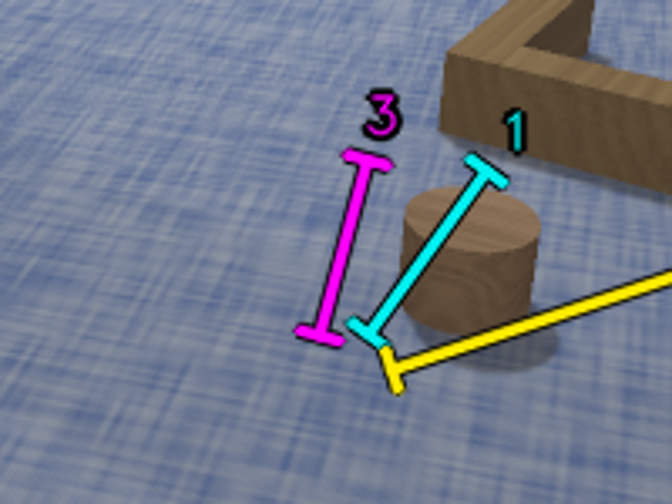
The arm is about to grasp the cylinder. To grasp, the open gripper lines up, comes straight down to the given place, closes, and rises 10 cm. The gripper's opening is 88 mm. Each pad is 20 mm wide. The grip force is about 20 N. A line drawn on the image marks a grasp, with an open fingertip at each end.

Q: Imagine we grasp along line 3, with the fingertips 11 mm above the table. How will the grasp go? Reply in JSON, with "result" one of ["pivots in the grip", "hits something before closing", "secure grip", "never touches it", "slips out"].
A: {"result": "never touches it"}
